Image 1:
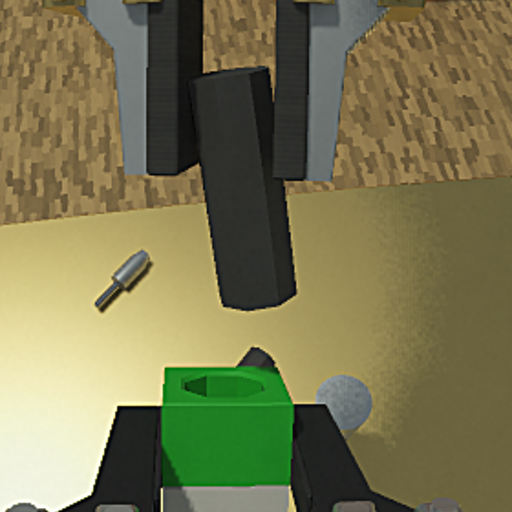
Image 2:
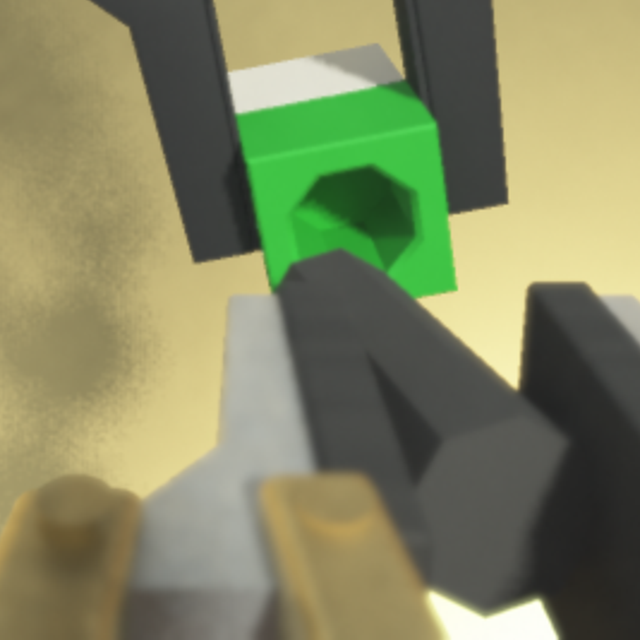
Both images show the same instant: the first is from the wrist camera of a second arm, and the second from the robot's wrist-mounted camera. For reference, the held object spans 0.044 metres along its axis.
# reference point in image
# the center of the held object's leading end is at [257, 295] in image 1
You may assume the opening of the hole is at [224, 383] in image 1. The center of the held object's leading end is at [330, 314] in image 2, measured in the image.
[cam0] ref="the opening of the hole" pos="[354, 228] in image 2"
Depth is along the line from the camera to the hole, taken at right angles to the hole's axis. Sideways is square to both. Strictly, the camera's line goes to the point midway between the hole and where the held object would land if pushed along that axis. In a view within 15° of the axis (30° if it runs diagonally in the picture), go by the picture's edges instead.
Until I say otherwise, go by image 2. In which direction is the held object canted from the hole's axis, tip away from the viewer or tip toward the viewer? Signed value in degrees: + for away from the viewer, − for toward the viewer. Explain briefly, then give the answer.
Tip at [330, 314]
30 mm back along its center line: [431, 433]
If it were straight, that would be at [388, 497]
The difference has a component of 41.2 px toward the viewer
At about 9.42 px/mm, that's 41.2 / 9.42 = 4.4 mm
Its rear end leans asin(4.4 / 30) = 8° that way, so its tip points away from the viewer
So: 8
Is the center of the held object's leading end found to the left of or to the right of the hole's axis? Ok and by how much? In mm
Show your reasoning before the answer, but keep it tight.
Tip at [330, 314], hole at [354, 228]
Gap along the axis ≈ 18.1 mm
Pushed straight in, it lands at [307, 240]
Its miss has a component of 48.5 px to the left
Scale that way ≈ 7.64 px/mm
Offset = 48.5 / 7.64 = 6.3 mm
So: Left, 6.3 mm
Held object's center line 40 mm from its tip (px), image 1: [229, 92]
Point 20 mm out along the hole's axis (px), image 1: [225, 285]
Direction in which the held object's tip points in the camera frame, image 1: [0.16, 0.92, 0.36]
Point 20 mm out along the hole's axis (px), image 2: [388, 310]
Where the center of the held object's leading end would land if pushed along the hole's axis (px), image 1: [255, 382]
